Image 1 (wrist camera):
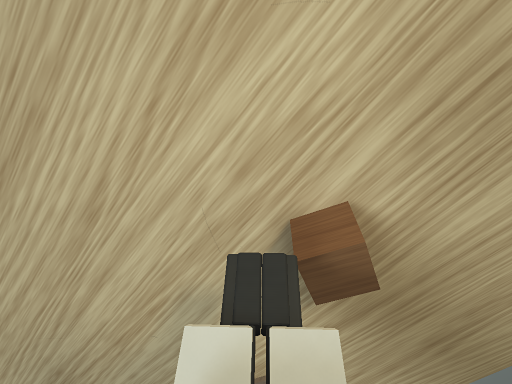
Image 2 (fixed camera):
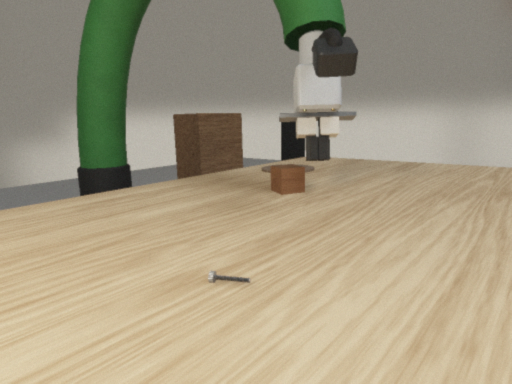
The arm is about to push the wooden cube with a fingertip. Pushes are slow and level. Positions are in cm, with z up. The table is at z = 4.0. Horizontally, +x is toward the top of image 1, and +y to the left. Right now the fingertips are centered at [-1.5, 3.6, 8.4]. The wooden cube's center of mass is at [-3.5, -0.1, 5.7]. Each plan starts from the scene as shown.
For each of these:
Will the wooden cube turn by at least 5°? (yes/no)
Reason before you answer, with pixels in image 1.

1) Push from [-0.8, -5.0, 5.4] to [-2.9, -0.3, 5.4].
Center of mass: [332, 252]
Path: [436, 210] to [335, 240]
Looking along the push, its line passes 0.5 cm right of the center of mass.
Pushing on the right turns it counterclockwise.
Answer: yes

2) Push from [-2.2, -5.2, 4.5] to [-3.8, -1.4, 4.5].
Center of mass: [332, 252]
Path: [423, 221] to [348, 242]
Looking along the push, its line passes 0.8 cm left of the center of mass.
Pushing on the left turns it clockwise.
Answer: yes
